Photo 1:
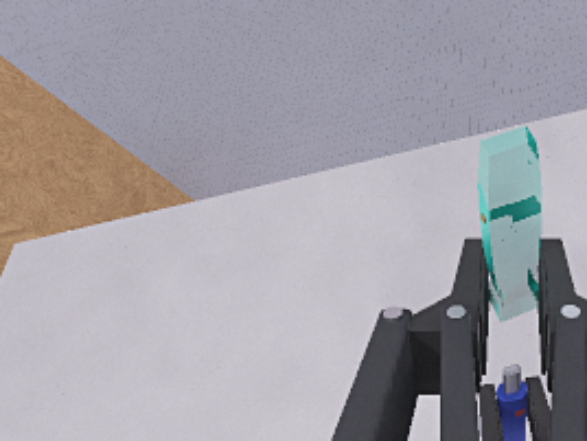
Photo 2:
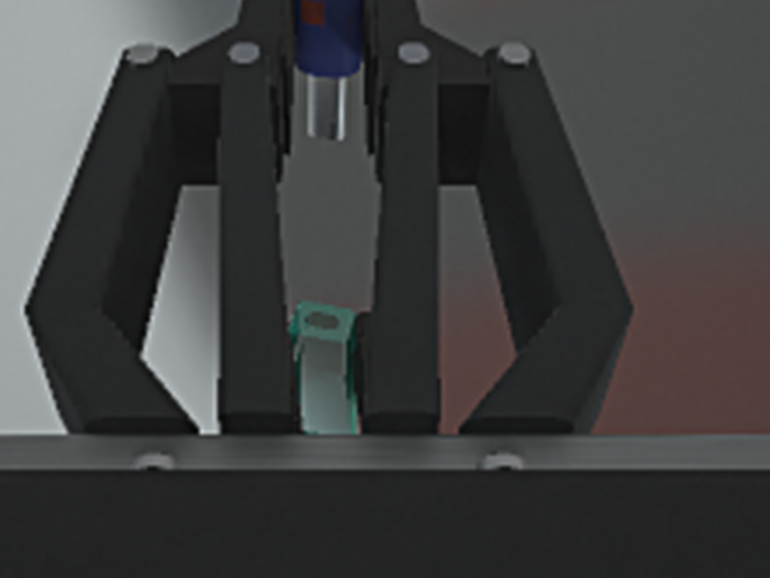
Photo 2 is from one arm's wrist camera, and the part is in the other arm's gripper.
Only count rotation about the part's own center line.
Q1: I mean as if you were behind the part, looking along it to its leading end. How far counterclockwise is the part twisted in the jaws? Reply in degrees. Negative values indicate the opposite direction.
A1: +24
